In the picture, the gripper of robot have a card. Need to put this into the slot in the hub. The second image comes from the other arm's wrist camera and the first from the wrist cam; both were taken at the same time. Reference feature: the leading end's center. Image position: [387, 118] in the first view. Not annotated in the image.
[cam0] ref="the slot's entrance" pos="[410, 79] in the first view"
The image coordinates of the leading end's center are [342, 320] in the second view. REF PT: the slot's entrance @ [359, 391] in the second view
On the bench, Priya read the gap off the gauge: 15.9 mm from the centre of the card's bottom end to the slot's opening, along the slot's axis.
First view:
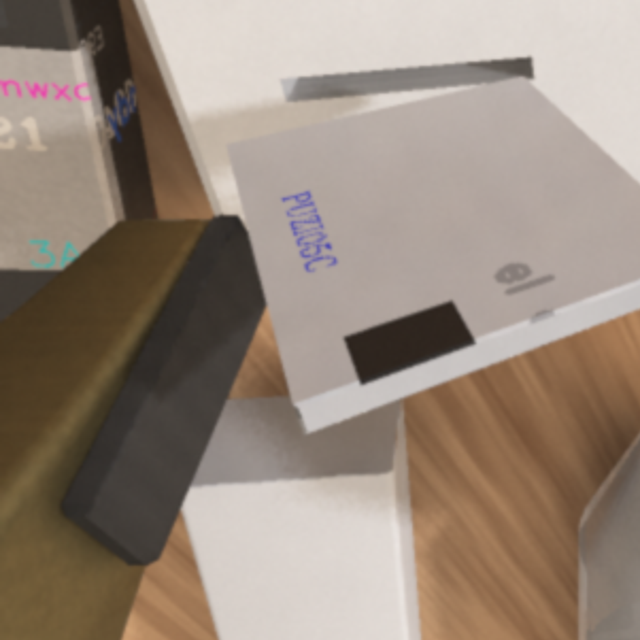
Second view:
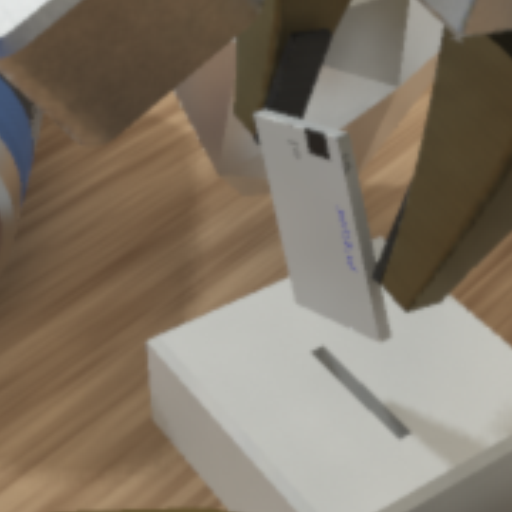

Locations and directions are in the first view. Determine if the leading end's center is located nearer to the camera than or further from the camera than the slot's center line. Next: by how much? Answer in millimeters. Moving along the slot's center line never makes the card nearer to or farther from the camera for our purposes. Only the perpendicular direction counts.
nearer, 3.1 mm
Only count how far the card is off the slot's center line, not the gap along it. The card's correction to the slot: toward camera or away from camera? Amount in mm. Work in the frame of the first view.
Away from camera, 3.1 mm.
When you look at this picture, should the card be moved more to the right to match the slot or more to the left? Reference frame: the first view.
right
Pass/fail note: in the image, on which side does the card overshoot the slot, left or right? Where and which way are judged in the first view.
Left
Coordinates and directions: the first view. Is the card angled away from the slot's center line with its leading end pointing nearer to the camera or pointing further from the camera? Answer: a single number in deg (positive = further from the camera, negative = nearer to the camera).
8
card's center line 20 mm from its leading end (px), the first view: [462, 232]
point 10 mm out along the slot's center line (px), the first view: [402, 123]
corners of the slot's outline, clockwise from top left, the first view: [279, 78], [531, 56], [534, 79], [286, 102]
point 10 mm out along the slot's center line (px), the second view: [359, 341]
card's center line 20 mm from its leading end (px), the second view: [315, 198]
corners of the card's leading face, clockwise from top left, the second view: [295, 304], [307, 299], [392, 338], [380, 344]
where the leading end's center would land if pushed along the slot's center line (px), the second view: [342, 400]
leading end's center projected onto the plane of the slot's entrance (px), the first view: [403, 47]
